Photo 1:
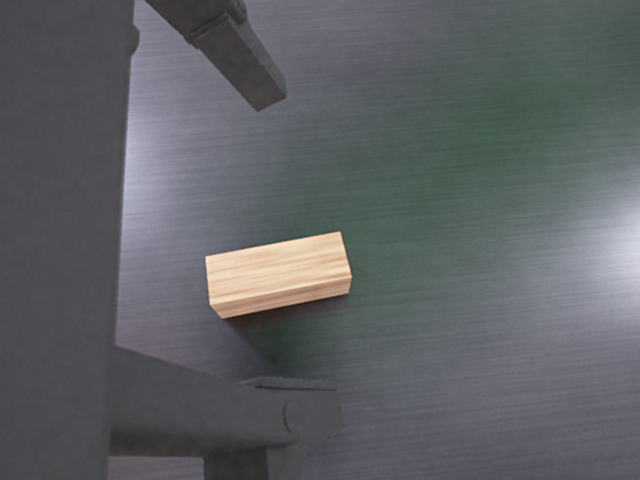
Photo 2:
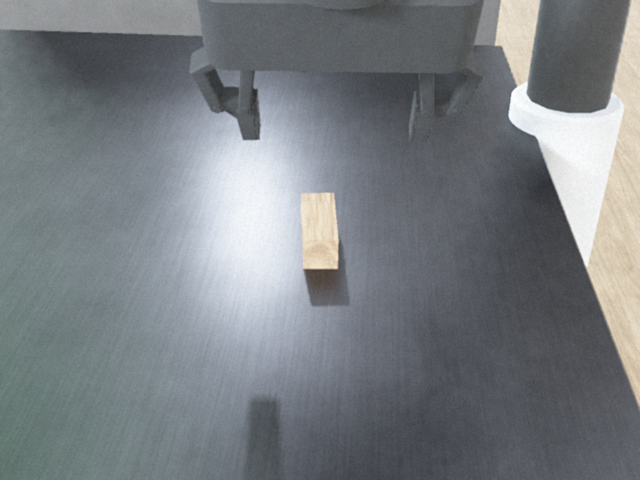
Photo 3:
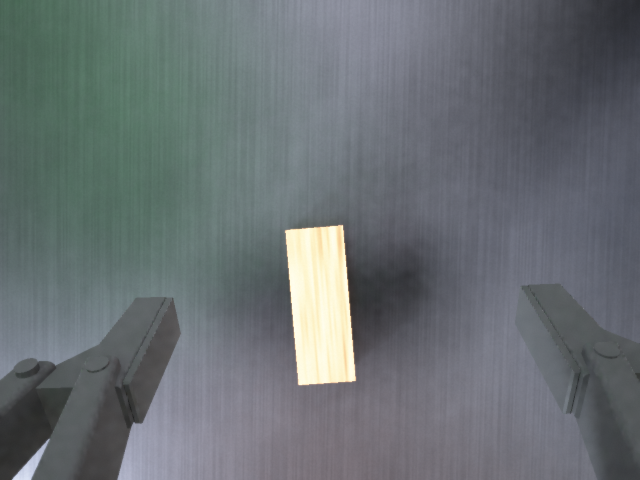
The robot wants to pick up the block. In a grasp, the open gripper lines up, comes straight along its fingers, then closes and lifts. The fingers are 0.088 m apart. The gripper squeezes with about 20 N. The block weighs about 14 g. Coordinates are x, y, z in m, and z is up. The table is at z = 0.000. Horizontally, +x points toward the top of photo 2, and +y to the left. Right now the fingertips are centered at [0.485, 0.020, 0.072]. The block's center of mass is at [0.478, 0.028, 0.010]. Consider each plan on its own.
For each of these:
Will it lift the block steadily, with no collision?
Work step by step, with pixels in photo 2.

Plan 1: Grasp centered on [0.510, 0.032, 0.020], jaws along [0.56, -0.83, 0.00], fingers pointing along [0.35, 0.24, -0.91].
Open fingertips: [255, 210] and [367, 174]
Their height above the table: 0.020 m
Way in: clear.
The fingers overlap it by 0.003 m from their tips.
They meet a corner or a slope.
That's too steep for friction to hold.
Answer: No.

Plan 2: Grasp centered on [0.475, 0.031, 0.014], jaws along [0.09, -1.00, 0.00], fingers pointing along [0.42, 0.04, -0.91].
Open fingertips: [243, 228] and [385, 223]
Their height above the table: 0.014 m
Way in: clear.
The fingers overlap it by 0.009 m from their tips.
Width at the pads: 0.020 m
Once gripped, the pads press on it head-on.
Weight: about 14 g
Center of mass: [318, 229]
The pads can hold that.
Answer: Yes.

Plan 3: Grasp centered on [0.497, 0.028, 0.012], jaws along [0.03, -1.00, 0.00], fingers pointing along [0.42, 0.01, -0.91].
Open fingertips: [251, 211] and [388, 210]
Their height above the table: 0.012 m
Way in: clear.
The fingers overlap it by 0.011 m from their tips.
Width at the pads: 0.020 m
Once gripped, the pads press on it head-on.
Weight: about 14 g
Center of mass: [318, 229]
The pads can hold that.
Answer: Yes.

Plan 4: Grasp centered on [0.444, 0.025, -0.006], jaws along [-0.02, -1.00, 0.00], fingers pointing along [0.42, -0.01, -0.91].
Open fingertips: [251, 280] and [397, 284]
Their height above the table: -0.006 m
Way in: a finger hits the table at [245, 281].
Answer: No.
